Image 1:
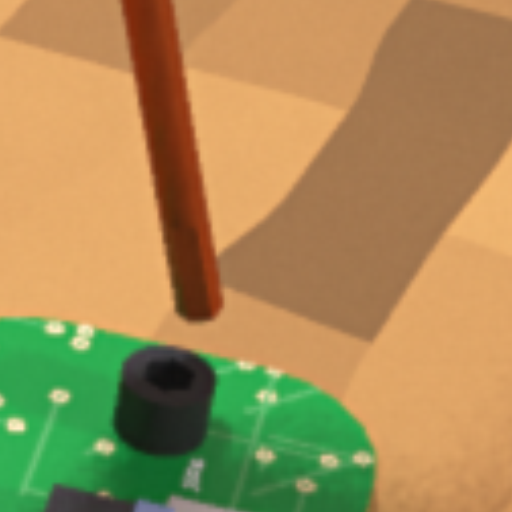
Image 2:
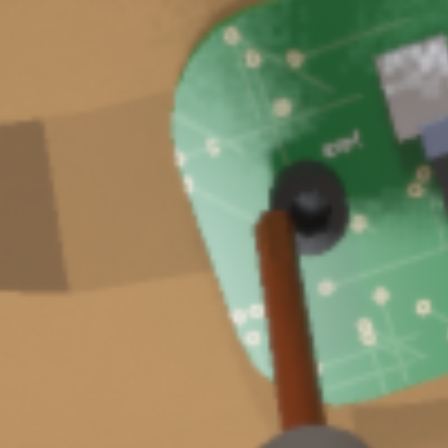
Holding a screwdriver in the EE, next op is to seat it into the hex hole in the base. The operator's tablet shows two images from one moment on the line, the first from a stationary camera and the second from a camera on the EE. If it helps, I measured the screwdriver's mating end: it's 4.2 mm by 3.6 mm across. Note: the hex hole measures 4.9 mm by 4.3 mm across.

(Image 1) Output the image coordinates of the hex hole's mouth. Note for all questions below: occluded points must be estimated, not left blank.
(169, 374)

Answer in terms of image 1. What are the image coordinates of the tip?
(200, 312)

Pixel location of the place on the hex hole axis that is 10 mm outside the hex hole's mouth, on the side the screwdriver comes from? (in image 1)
(185, 286)

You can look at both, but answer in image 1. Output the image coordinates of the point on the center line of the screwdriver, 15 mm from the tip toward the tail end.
(175, 167)

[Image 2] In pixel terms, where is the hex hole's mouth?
(309, 215)

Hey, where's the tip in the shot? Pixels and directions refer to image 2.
(273, 225)

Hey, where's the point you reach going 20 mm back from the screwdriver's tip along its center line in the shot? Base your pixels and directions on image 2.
(290, 340)

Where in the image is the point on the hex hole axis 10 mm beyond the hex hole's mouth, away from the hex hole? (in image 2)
(313, 240)

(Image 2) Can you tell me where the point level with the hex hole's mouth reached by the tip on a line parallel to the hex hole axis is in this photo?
(272, 213)

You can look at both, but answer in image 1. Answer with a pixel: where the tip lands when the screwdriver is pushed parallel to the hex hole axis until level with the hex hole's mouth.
(192, 354)

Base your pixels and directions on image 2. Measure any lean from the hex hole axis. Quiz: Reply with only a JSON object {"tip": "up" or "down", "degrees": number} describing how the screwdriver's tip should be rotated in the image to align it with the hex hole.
{"tip": "down", "degrees": 16.8}

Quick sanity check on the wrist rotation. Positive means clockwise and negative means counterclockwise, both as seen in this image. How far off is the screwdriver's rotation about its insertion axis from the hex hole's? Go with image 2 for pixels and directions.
17.8°

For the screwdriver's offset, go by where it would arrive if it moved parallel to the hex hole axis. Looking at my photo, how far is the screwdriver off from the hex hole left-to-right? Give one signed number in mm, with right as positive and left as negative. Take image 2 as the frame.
-3.8 mm

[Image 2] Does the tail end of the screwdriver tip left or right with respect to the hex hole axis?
right

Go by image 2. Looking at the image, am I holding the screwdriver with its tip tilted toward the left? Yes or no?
Yes
